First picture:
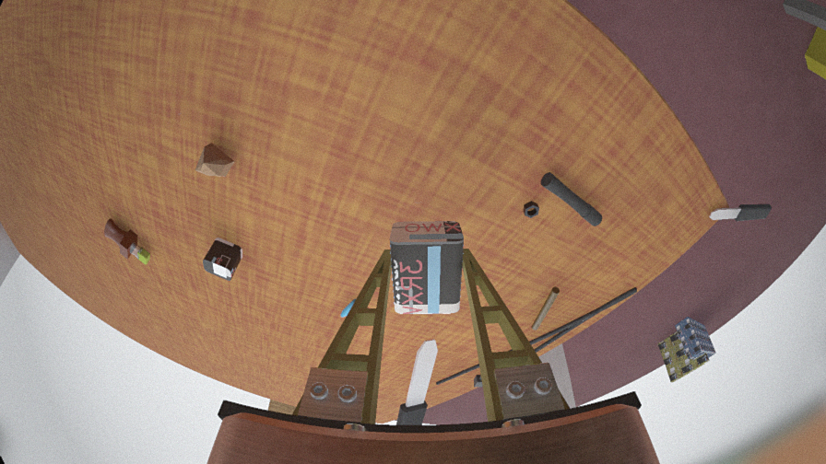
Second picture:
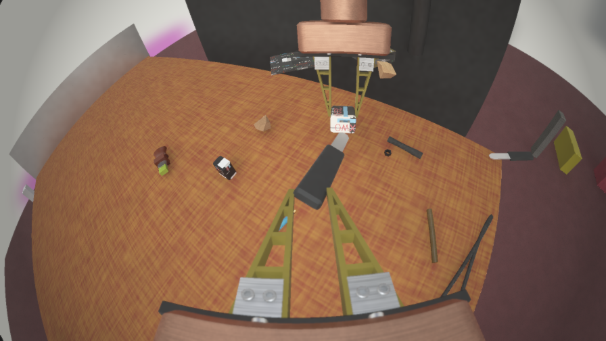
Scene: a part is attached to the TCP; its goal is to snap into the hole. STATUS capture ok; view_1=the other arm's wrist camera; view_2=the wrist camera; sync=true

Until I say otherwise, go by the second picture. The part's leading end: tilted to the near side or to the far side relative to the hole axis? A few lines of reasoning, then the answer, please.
Leading end at (344,133)
50 mm back along its center line: (336,149)
If it were straight, that would be at (345,158)
The difference has a component of 8.1 px to the near side
At about 0.91 px/mm, that's 8.1 / 0.91 = 8.9 mm
Its rear end leans asin(8.9 / 50) = 10° that way, so its leading end points to the far side
Answer: Far side
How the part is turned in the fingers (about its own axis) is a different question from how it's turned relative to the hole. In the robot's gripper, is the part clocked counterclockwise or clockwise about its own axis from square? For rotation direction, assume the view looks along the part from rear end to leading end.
Clockwise
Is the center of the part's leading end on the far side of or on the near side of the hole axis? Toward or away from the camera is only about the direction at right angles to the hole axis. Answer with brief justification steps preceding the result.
The second picture: leading end at (344,133), hole at (344,121)
The first picture: leading end at (430,340), hole at (430,306)
Let g be the gap along the axis, d the offset away from the second picture's camera, and s the offset to the right in the second picture
s ≈ -0.4 mm
In the second picture it looks 14.2 mm out along the axis: 0.4 g + 0.92 d = 14.2
In the first picture it looks 19.0 mm out along the axis: 0.78 g - 0.62 d + 0.02 s = 19.0
Solving: g = 27.2 mm, d = 3.6 mm
Answer: Far side
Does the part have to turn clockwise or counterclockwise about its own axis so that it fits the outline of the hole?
Counterclockwise
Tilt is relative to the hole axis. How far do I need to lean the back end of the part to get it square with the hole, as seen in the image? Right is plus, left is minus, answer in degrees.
10°
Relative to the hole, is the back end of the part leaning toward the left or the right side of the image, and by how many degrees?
Toward the left side, 10 degrees
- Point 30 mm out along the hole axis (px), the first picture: (430,348)
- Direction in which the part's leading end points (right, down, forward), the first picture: [0.17, -0.96, -0.24]
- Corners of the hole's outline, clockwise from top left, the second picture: (339,120), (350,120), (350,122), (339,122)
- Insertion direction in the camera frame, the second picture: [0.13, -0.59, 0.79]
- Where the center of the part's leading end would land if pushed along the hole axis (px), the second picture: (344,124)
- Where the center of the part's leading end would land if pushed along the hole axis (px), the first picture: (430,302)
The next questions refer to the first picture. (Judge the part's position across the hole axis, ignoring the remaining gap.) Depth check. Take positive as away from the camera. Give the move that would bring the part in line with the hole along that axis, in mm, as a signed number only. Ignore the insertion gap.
-3.6
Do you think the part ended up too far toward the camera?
No
